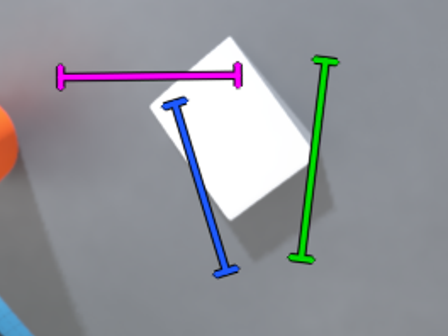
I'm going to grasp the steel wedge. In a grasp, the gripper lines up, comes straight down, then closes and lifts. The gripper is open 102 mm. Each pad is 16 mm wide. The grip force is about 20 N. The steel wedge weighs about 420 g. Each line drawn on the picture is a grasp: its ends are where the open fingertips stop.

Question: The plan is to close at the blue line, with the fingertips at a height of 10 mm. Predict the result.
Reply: It slips out of the fingers as they lift.
